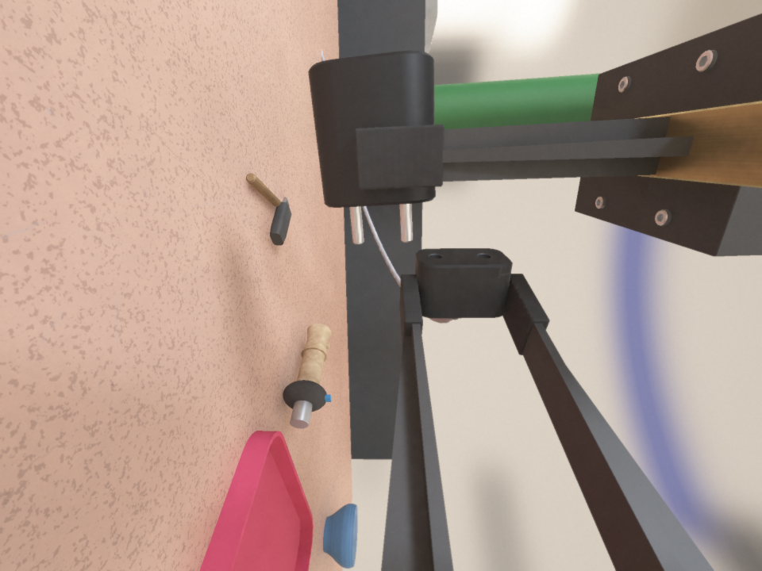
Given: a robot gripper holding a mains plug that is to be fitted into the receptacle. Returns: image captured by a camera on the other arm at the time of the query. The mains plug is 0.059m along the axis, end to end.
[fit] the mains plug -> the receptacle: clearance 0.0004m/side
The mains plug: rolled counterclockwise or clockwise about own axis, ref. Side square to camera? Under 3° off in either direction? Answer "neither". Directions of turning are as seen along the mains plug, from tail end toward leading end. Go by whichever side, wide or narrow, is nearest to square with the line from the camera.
Clockwise
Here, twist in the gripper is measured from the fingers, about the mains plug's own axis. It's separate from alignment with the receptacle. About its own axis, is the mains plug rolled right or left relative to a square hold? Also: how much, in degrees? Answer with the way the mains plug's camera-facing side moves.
5° left
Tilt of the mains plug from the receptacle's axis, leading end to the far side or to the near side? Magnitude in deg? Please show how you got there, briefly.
Leading end at [382, 242]
50 mm back along its center line: [372, 96]
If it were straight, that would be at [381, 94]
The difference has a component of 1.8 px to the far side
At about 0.53 px/mm, that's 1.8 / 0.53 = 3.4 mm
Its tail end leans asin(3.4 / 50) = 4° that way, so its leading end points to the near side
=> 4° to the near side
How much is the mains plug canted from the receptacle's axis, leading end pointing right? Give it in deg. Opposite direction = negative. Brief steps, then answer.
Leading end at [382, 242]
50 mm back along its center line: [372, 96]
If it were straight, that would be at [381, 94]
The difference has a component of 10.2 px left
At about 2.99 px/mm, that's 10.2 / 2.99 = 3.4 mm
Its tail end leans asin(3.4 / 50) = 4° that way, so its leading end points right
=> 4
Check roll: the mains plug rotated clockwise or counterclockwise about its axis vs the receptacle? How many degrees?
7° clockwise
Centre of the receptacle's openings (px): [460, 255]
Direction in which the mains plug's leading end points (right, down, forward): [0.07, 0.94, 0.34]
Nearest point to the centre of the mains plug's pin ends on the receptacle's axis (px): [461, 243]
